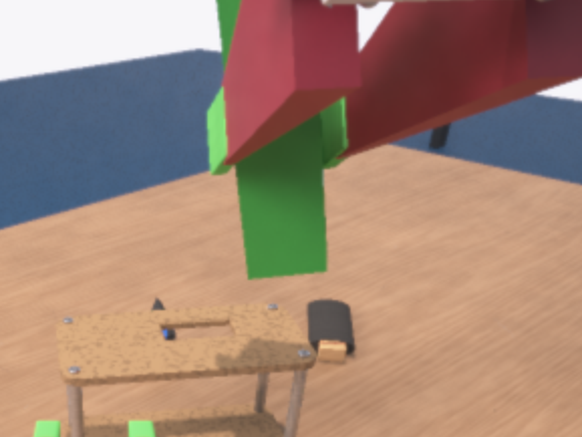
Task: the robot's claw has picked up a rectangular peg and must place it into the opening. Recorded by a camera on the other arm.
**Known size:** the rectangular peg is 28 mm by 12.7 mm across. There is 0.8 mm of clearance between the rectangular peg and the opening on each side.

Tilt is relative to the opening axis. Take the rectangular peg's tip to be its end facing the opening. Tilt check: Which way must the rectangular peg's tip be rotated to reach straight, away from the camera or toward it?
The tip must be rotated 3.3° toward the camera.
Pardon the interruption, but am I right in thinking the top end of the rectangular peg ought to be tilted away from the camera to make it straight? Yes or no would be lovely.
Yes
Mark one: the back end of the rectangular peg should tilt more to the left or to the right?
right
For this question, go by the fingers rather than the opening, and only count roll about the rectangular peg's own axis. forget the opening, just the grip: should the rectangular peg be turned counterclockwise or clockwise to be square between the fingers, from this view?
counterclockwise
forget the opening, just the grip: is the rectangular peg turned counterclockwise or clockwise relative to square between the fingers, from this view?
clockwise
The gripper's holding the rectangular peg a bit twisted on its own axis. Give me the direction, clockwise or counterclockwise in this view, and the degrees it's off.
Clockwise, 20.0°
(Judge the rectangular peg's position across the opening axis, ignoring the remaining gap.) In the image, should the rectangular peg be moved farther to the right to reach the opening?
No
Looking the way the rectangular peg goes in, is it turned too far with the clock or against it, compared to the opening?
With it
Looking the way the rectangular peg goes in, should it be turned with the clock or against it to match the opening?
Against it
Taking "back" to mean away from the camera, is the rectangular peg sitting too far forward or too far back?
too far forward
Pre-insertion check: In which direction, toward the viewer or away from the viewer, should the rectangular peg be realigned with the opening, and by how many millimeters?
Away from the viewer, 7.2 mm
